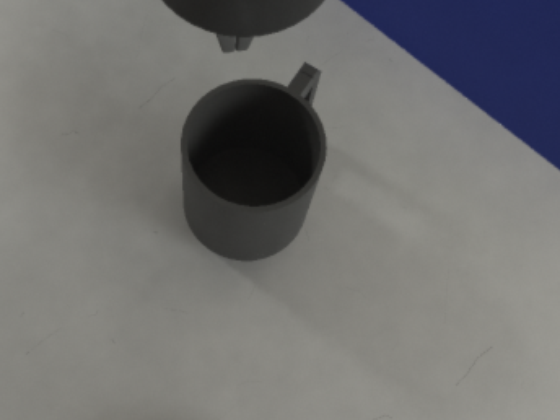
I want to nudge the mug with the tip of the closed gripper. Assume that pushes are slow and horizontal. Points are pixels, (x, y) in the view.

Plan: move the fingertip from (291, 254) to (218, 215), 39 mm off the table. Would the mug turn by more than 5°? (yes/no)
yes
